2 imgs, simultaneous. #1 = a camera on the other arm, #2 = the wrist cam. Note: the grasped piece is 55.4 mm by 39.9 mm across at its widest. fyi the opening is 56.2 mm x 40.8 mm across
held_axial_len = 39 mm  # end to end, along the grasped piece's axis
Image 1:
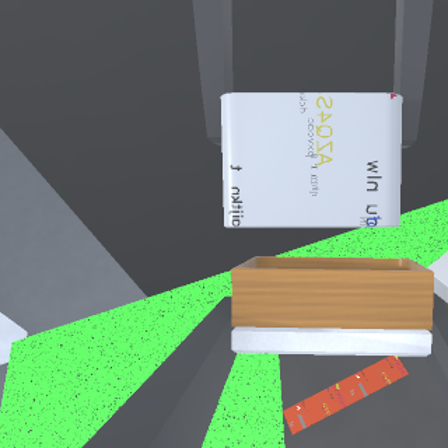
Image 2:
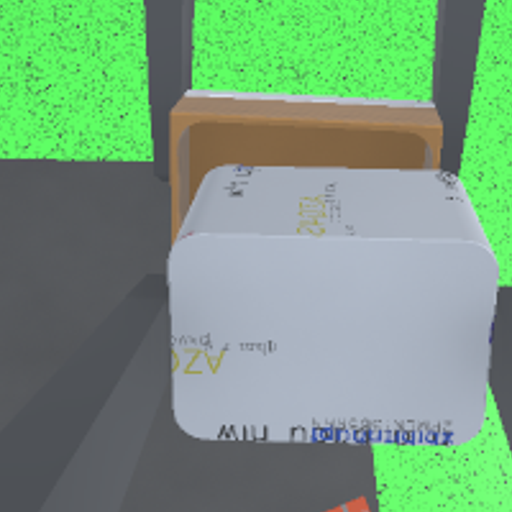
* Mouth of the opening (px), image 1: (332, 262)
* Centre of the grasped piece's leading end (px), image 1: (313, 225)
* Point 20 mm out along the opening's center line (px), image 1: (333, 202)
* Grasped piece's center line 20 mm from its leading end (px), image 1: (312, 166)
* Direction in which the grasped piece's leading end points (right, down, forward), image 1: [0.00, 0.99, 0.12]
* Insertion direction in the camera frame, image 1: [-0.01, 0.99, 0.12]
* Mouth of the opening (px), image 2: (302, 214)
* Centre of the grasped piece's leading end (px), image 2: (330, 256)
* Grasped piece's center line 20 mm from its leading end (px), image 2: (330, 296)
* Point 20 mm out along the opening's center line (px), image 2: (297, 248)
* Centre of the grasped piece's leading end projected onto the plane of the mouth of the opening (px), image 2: (331, 236)
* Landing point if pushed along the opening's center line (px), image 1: (312, 261)
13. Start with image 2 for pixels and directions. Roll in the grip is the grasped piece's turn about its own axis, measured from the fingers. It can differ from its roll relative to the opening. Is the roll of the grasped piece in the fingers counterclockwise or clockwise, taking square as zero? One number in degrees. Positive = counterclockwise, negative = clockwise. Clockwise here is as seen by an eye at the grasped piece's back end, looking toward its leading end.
0
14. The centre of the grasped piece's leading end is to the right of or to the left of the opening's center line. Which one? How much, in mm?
7.1 mm right
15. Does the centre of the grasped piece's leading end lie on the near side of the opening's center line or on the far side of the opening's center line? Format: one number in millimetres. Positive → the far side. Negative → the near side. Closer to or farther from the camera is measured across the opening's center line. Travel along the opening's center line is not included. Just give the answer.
4.6
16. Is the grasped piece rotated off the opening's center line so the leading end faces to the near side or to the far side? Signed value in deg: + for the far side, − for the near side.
0
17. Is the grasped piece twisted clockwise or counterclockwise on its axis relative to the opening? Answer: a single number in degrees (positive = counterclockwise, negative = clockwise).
1
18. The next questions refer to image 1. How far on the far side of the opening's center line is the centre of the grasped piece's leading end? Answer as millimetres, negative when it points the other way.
4.9
